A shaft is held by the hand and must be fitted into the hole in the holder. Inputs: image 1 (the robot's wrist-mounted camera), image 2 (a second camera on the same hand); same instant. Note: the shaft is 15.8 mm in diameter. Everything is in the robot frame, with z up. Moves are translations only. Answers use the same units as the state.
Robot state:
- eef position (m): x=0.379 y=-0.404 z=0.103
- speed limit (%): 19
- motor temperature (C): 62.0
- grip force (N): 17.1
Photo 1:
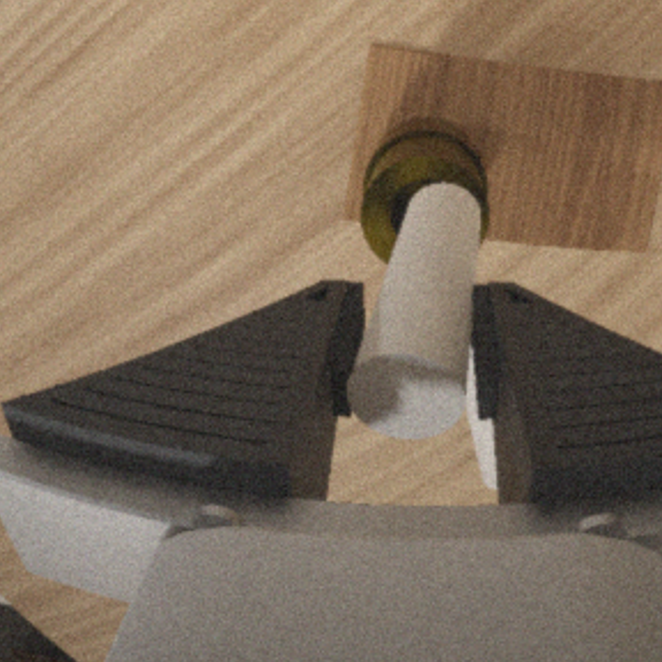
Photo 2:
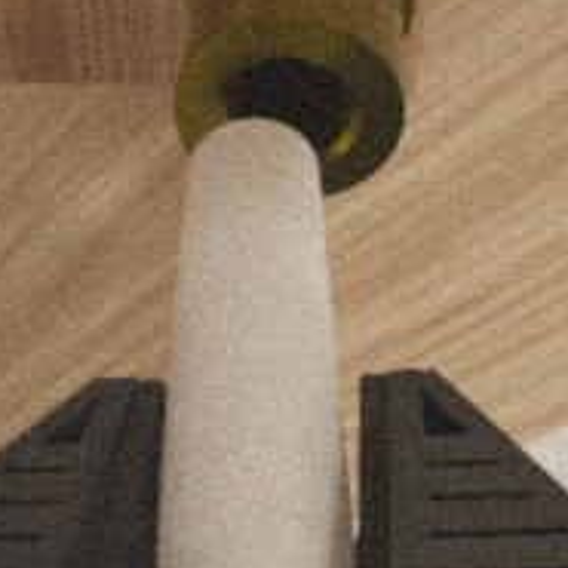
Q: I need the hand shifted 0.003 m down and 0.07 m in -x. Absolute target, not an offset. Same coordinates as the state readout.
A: x=0.309 y=-0.404 z=0.100
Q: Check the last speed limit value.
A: 19%
